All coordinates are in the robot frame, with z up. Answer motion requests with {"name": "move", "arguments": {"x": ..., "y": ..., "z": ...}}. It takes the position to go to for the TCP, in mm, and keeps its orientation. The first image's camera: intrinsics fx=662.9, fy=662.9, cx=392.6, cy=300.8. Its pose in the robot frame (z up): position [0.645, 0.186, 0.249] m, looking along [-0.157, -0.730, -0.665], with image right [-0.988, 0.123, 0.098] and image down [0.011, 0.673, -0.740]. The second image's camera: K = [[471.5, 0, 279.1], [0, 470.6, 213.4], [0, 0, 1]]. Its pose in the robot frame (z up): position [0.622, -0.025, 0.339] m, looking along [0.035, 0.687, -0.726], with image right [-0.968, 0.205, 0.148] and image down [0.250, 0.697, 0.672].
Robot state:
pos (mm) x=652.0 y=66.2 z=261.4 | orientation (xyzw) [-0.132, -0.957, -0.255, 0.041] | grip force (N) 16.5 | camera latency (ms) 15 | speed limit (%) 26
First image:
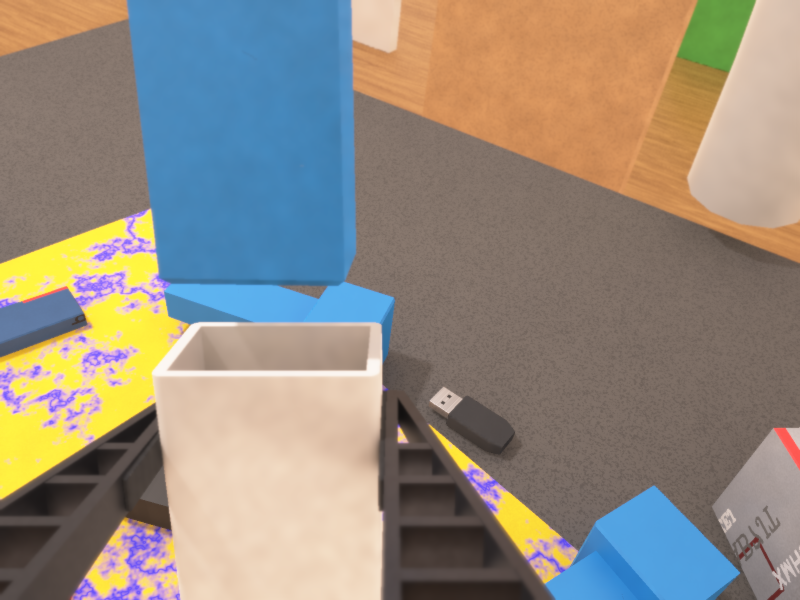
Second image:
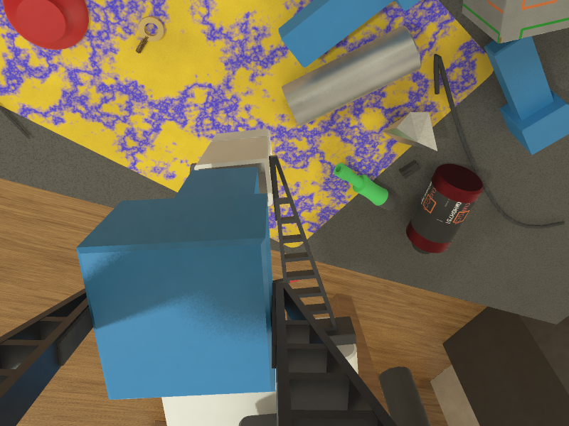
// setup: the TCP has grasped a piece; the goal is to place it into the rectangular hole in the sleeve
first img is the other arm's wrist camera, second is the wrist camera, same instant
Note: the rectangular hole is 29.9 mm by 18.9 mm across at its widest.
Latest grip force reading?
16.5 N
